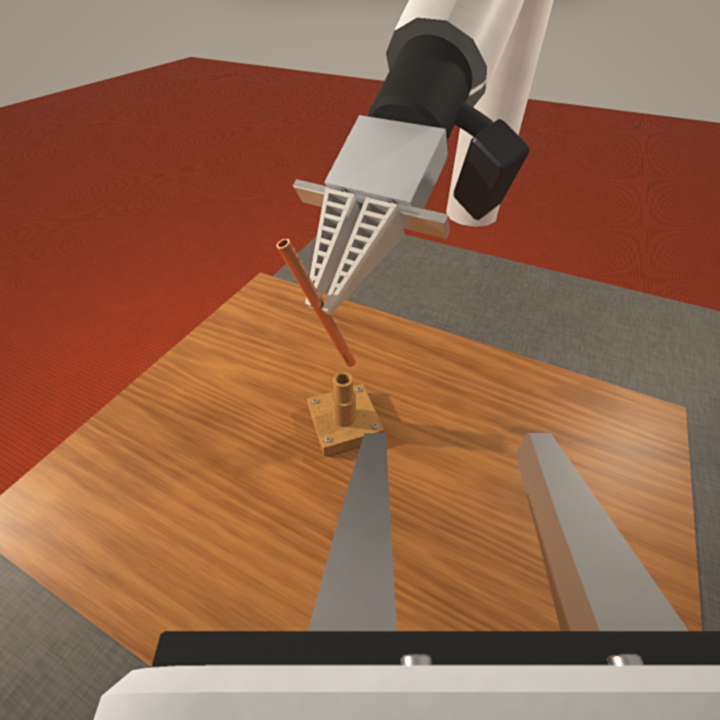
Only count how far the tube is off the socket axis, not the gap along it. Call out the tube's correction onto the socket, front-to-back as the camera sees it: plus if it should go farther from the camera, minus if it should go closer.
-12 mm
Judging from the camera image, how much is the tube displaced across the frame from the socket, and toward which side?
6 mm toward the right
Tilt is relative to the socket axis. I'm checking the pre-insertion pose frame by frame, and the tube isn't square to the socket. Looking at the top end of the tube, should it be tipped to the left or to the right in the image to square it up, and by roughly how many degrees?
To the right, about 18°
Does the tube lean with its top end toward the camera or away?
toward
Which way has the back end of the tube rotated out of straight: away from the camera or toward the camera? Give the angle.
Toward the camera, 6°
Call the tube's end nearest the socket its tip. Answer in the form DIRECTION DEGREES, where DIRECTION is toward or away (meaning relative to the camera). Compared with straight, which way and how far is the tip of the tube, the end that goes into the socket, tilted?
away 6
